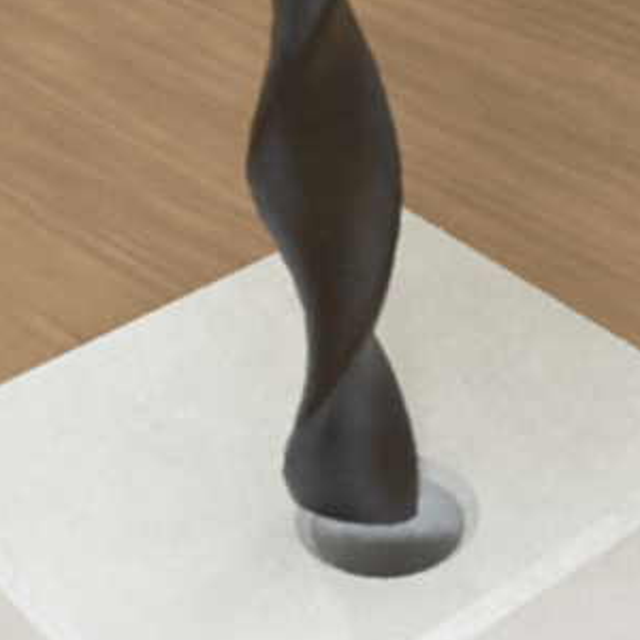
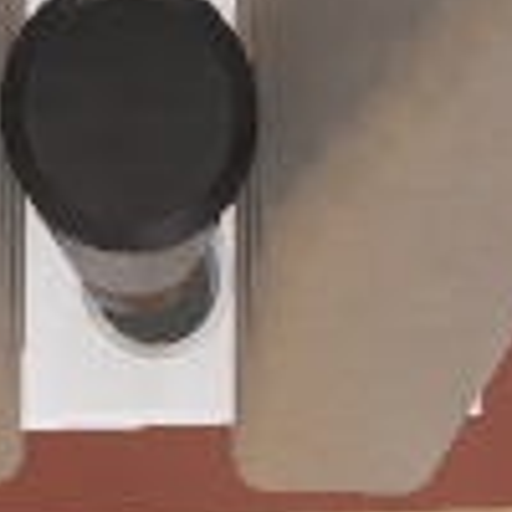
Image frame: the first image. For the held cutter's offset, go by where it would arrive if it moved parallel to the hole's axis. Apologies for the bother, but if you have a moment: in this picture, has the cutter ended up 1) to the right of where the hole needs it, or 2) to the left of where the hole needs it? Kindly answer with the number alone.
2
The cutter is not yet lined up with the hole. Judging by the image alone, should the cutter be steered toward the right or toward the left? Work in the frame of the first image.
Toward the right
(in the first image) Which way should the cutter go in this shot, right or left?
It should go right.
